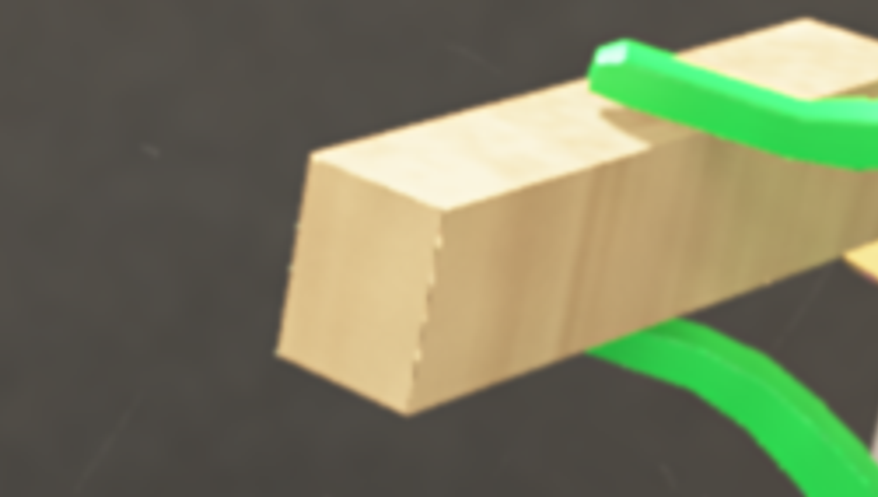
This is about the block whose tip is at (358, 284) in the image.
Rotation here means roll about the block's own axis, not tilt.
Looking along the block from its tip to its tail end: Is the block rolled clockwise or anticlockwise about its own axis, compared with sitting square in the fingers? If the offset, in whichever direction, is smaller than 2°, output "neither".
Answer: anticlockwise
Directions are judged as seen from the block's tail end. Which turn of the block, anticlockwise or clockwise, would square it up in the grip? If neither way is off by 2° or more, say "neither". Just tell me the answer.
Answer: anticlockwise
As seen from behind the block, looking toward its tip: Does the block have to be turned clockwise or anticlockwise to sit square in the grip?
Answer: anticlockwise
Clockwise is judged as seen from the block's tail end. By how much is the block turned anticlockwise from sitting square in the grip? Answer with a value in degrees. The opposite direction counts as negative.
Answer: -10
